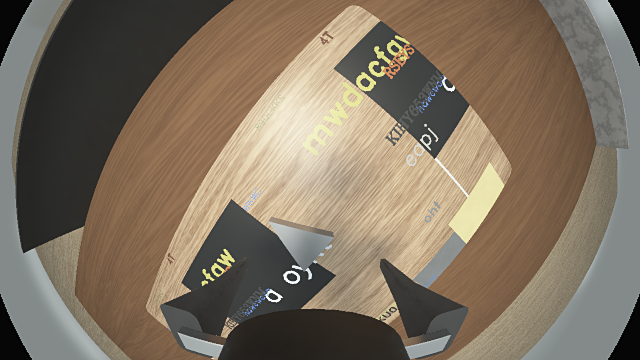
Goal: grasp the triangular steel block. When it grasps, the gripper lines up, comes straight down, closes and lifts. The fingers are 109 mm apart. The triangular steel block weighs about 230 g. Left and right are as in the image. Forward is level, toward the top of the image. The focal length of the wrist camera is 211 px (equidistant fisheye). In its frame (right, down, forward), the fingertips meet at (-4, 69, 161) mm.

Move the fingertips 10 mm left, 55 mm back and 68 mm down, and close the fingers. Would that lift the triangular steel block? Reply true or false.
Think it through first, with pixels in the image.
Open fingertips: (262, 271) and (351, 273)
Their height above the table: 8 mm
Way in: clear.
Between the pads: nothing. They close 4 mm to the side of it.
Answer: false

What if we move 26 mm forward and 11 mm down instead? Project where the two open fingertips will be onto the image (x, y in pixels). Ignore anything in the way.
(249, 228) and (379, 230)

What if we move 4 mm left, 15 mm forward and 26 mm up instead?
(230, 260) and (386, 263)
